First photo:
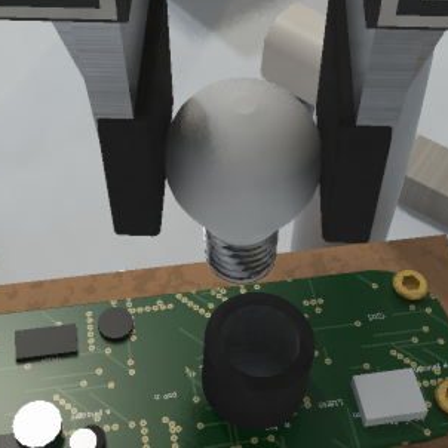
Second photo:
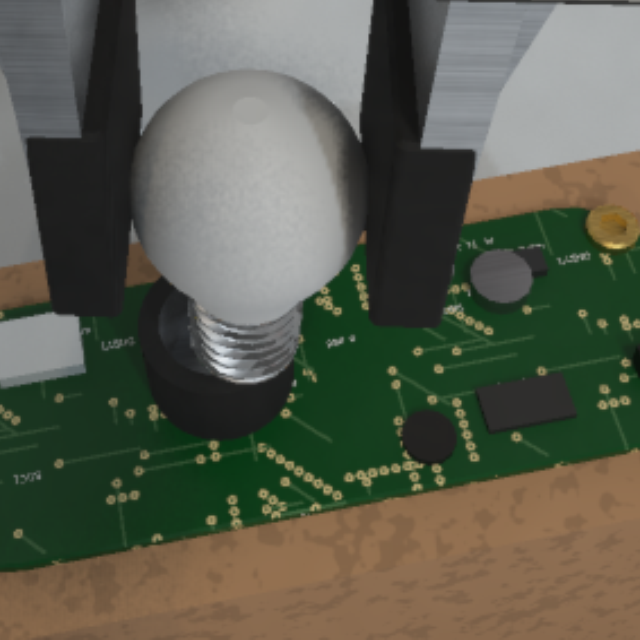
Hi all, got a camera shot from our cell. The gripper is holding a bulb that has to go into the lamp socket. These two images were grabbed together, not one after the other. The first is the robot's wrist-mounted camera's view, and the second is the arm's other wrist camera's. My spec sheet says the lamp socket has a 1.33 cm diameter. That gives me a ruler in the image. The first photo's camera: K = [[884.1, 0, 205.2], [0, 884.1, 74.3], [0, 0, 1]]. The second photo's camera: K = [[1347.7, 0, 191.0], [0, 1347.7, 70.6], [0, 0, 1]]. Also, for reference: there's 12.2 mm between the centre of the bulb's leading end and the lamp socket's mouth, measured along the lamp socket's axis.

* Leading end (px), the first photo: [240, 253]
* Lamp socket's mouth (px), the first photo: [259, 339]
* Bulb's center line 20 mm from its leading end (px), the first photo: [242, 181]
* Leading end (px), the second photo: [244, 337]
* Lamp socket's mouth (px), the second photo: [214, 322]
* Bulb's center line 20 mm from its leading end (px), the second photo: [247, 226]
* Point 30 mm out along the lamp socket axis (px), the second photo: [197, 182]
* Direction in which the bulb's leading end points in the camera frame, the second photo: [0.02, 0.68, 0.73]
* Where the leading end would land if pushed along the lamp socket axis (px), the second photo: [249, 386]
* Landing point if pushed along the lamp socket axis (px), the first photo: [235, 295]
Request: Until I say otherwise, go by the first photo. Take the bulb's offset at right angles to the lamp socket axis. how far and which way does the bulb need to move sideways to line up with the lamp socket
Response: 5 mm right
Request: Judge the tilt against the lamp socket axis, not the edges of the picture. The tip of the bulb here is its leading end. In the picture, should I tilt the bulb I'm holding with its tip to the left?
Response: Yes
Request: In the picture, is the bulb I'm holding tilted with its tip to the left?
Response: No
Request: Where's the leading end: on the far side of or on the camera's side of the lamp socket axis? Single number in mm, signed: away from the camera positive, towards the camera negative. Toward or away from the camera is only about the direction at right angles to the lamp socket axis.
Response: 8
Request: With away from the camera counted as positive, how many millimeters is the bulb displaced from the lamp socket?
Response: 8 mm
